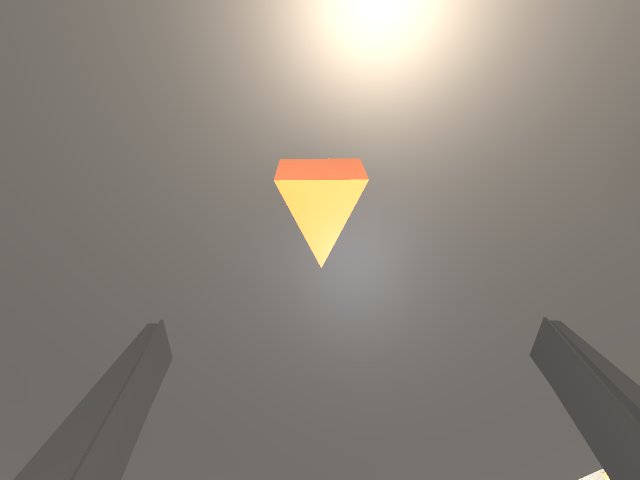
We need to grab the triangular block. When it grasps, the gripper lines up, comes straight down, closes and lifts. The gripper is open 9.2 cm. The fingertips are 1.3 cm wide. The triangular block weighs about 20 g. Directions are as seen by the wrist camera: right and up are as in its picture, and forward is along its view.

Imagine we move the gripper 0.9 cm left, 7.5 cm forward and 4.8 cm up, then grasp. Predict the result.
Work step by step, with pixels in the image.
Open fingertips: [216, 187] and [418, 187]
Their height above the table: 0.7 cm
Way in: clear.
The fingers overlap it by 2.3 cm from their tips.
Width at the pads: 3.2 cm
Once gripped, the pads press on it about 25° from head-on.
Weight: about 20 g
Center of mass: [320, 198], 0.2 cm horizontally from the middle of where it's gripped
The pads can hold that.
Answer: It's held firmly, and lifts cleanly.

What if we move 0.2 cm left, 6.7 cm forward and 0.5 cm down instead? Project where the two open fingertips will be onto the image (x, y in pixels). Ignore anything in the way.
[228, 308] and [440, 307]

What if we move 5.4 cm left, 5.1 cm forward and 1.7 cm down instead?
[83, 348] and [320, 346]

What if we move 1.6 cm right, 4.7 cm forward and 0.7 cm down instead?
[262, 324] and [505, 322]

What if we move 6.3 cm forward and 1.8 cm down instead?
[230, 341] and [447, 339]

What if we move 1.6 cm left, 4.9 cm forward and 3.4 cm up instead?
[181, 215] and [420, 215]

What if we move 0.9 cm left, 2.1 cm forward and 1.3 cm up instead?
[167, 279] and [467, 277]

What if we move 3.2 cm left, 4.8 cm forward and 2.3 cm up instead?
[136, 243] and [378, 242]

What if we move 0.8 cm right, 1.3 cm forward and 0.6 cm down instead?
[216, 349] and [538, 346]
